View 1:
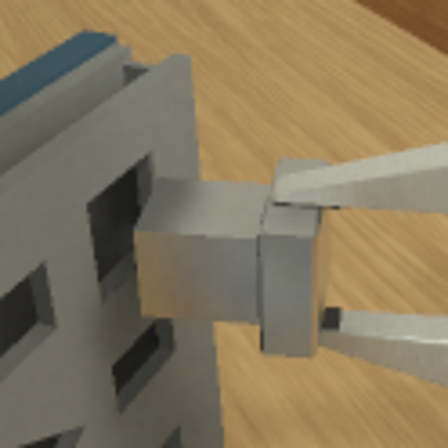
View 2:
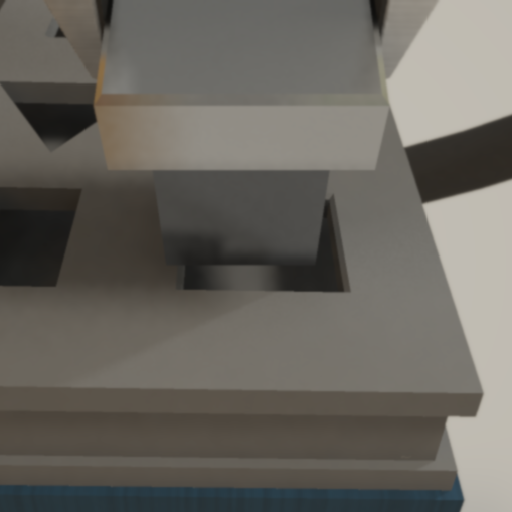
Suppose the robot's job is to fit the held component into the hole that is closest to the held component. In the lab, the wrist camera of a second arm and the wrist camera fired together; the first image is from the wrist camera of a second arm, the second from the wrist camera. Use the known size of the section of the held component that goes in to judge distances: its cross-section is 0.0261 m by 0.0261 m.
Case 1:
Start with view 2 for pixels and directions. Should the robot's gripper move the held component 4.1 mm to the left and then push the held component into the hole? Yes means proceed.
No. That move goes the wrong way. Swing the held component's rear end 18° away from the viewer, pivoting on its tip. Move the held component 4.1 mm to the right. Then push it straight in.

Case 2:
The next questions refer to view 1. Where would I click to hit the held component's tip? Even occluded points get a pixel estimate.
(150, 245)

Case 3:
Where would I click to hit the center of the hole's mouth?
(127, 225)

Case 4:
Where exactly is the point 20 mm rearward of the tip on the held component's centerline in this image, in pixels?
(225, 250)

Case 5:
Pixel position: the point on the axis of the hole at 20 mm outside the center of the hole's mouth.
(193, 241)

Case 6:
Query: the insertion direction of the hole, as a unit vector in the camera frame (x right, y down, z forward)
[-0.90, -0.18, 0.39]

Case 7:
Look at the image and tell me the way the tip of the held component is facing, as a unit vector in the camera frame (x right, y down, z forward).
[-0.99, -0.06, 0.12]

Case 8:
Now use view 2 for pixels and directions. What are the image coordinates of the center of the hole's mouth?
(261, 237)

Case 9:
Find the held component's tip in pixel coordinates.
(240, 205)

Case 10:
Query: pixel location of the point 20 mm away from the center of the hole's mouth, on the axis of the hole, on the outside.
(266, 145)

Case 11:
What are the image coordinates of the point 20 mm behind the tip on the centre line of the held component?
(240, 131)

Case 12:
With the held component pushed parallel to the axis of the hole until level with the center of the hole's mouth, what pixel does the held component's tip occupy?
(239, 234)

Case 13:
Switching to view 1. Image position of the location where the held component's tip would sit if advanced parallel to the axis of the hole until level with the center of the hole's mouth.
(128, 239)

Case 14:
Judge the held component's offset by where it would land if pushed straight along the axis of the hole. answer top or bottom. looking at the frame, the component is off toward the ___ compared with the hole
bottom

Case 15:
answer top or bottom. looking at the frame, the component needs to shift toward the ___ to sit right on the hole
top
